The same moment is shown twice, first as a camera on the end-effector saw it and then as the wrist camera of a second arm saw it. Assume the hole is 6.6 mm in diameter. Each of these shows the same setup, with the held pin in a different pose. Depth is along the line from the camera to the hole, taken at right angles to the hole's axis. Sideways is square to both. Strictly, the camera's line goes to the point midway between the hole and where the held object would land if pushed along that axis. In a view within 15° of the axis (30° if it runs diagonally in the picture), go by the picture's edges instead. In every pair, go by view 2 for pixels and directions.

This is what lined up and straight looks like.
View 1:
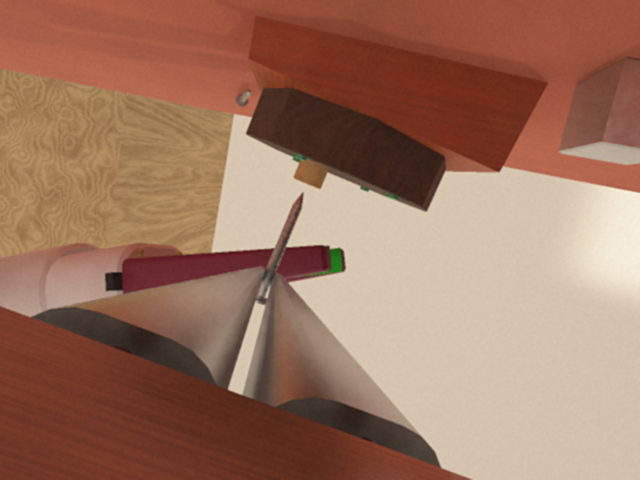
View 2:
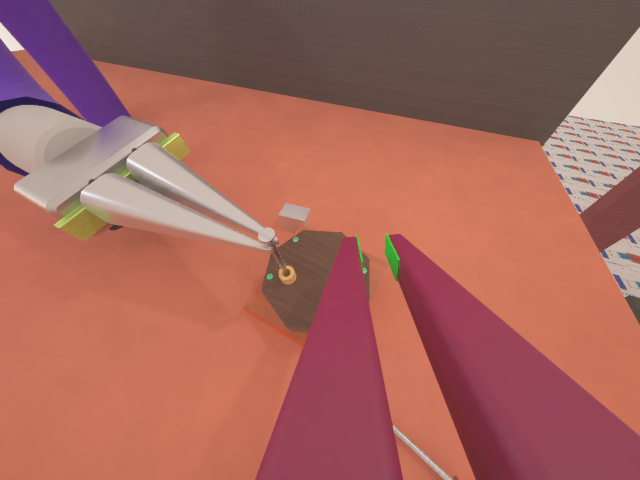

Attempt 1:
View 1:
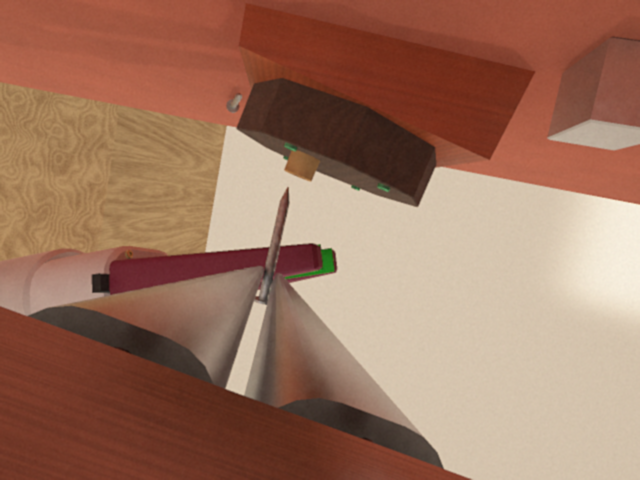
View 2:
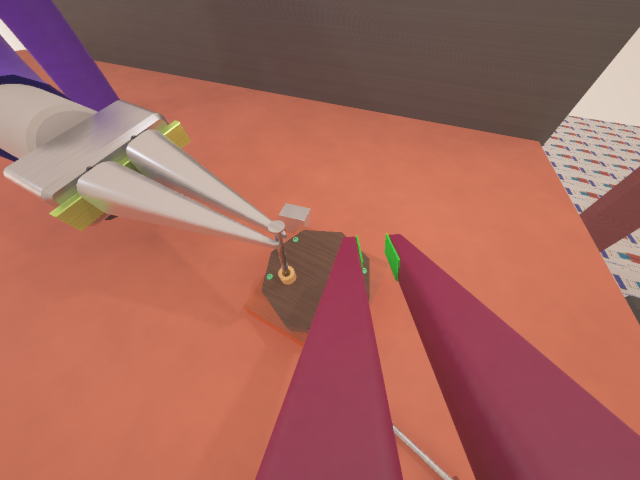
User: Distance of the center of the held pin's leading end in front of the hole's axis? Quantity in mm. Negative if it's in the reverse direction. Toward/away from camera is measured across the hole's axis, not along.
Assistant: 3.1
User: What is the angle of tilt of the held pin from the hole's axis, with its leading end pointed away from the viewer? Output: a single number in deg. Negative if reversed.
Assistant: -5
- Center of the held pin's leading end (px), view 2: (286, 273)

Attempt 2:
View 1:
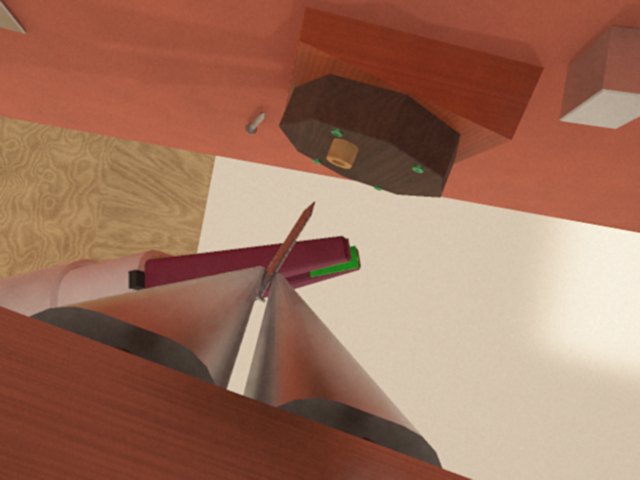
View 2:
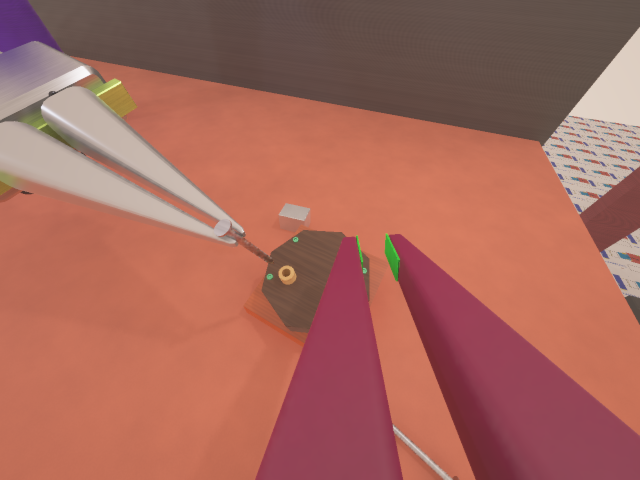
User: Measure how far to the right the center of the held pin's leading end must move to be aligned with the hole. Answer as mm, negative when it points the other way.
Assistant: 4.3
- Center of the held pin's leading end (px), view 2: (273, 263)
